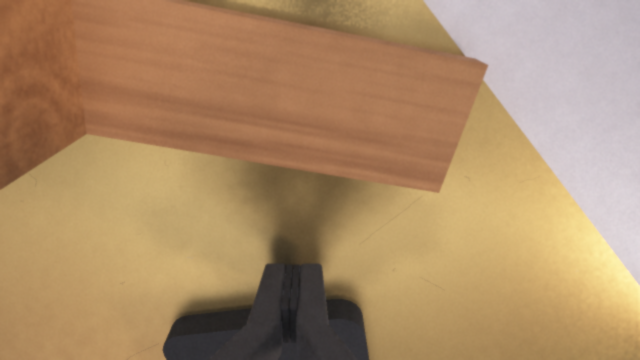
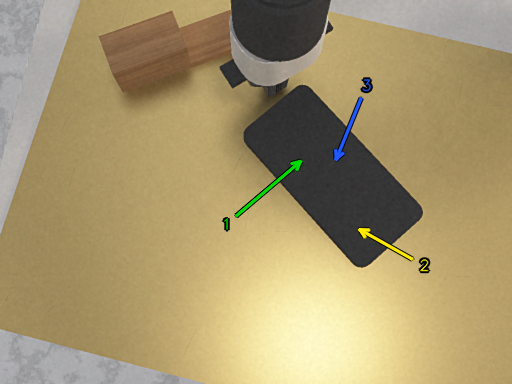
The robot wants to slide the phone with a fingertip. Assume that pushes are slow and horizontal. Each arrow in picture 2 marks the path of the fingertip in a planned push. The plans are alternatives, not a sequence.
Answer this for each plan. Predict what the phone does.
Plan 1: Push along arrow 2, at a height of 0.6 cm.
It slides, and turns clockwise by about 10° (seen from above).
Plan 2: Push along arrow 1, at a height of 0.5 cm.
It slides, and turns clockwise by about 20° (seen from above).
